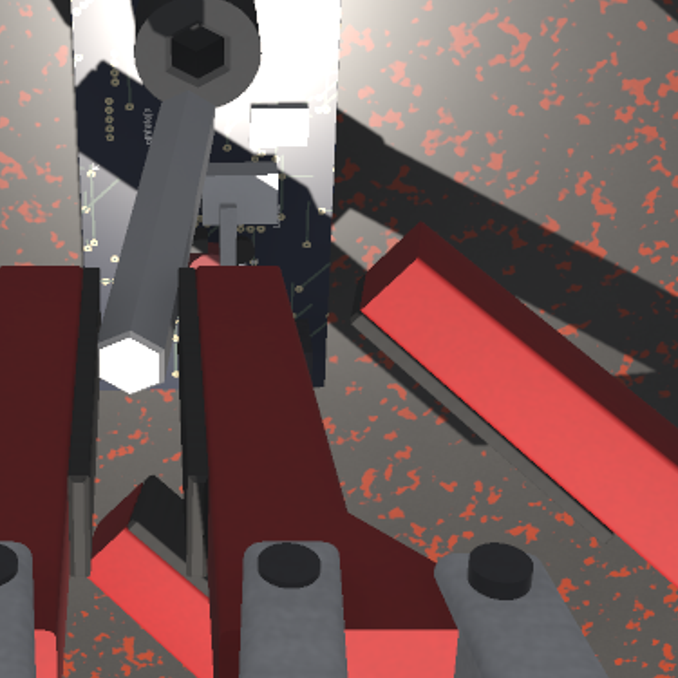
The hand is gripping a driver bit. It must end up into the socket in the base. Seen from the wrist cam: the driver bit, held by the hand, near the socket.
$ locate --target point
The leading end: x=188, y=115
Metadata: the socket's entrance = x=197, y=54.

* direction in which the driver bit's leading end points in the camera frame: [0.13, -0.49, 0.86]
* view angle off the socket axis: 26.0 degrees
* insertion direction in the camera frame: [0.01, -0.50, 0.87]
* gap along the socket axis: 15.2 mm
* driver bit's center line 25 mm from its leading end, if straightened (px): x=192, y=221
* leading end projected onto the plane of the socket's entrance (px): x=186, y=62

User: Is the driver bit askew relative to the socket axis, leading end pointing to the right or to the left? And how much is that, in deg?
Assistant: 7.4 degrees right

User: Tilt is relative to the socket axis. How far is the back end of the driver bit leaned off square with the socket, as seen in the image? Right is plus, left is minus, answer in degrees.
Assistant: -7.4°

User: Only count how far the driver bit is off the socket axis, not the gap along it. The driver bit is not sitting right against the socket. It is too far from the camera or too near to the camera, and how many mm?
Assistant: Too far from the camera, by 1.1 mm.

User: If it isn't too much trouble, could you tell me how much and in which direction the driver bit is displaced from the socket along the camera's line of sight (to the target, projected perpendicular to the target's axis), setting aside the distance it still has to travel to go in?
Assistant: 1.1 mm away from the camera

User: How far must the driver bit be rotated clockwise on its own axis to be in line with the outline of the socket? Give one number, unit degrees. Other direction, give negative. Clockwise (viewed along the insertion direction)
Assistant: -1.4
